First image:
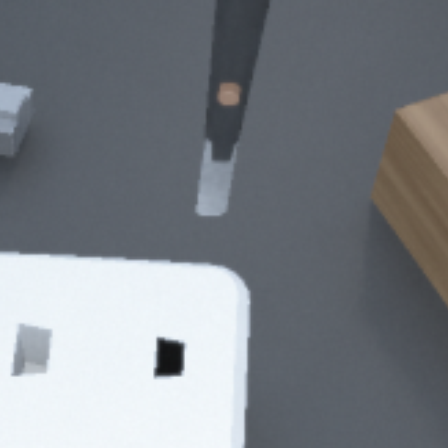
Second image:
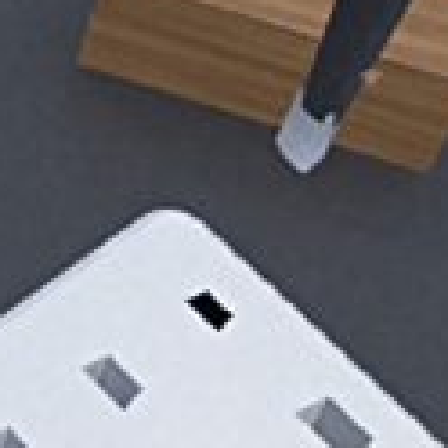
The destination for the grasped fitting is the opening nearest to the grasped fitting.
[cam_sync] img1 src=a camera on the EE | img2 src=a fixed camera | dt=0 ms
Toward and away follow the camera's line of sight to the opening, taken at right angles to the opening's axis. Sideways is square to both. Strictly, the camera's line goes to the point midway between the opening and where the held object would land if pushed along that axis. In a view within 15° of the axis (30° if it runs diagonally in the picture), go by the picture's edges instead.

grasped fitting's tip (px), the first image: (211, 204)
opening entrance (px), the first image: (169, 358)
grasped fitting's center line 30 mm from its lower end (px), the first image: (239, 16)
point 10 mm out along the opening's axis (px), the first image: (172, 320)
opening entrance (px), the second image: (210, 309)
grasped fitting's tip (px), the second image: (296, 158)
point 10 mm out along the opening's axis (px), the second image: (227, 273)
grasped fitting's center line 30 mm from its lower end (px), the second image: (360, 23)
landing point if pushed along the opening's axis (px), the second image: (231, 298)
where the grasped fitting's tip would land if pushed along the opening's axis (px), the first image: (195, 362)
